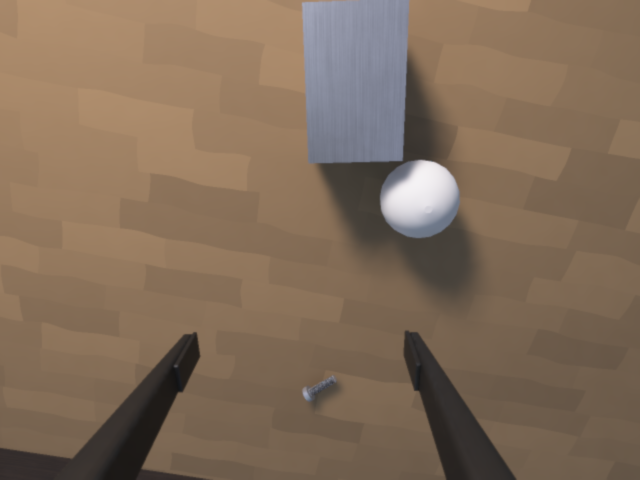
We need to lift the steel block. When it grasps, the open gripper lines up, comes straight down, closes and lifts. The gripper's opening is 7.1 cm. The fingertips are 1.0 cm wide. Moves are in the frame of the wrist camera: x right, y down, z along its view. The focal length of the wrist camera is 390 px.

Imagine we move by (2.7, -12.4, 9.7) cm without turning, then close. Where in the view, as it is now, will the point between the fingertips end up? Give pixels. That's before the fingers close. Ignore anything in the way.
(353, 91)

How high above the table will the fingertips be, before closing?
0.3 cm

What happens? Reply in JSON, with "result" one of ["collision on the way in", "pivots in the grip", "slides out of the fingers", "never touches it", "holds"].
{"result": "holds"}
